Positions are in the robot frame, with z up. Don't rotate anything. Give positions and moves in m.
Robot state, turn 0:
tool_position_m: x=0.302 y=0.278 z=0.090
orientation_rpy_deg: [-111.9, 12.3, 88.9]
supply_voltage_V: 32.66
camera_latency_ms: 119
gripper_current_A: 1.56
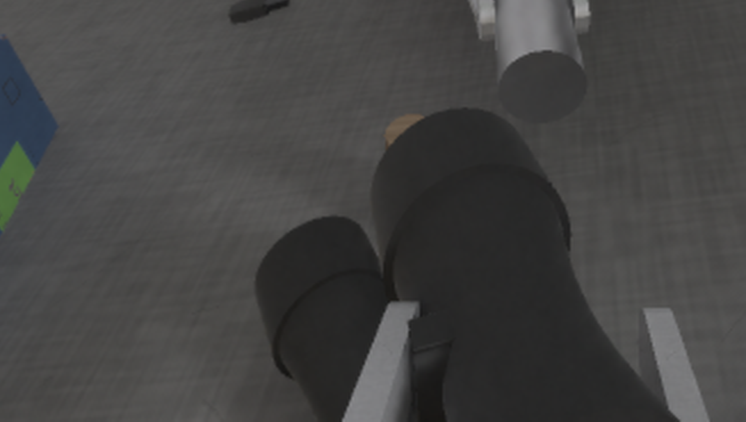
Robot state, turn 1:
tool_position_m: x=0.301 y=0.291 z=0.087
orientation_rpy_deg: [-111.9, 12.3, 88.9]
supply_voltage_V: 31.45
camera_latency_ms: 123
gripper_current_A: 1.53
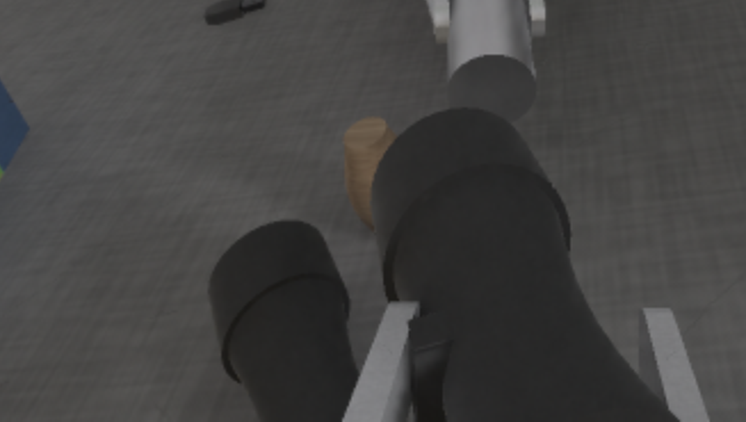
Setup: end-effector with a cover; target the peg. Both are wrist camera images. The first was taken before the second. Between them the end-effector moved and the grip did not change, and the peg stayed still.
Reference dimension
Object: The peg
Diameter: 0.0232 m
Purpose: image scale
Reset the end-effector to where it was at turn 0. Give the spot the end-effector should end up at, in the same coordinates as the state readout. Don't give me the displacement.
x=0.302 y=0.278 z=0.090

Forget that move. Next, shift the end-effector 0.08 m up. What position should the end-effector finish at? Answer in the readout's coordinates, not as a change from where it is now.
x=0.301 y=0.291 z=0.167
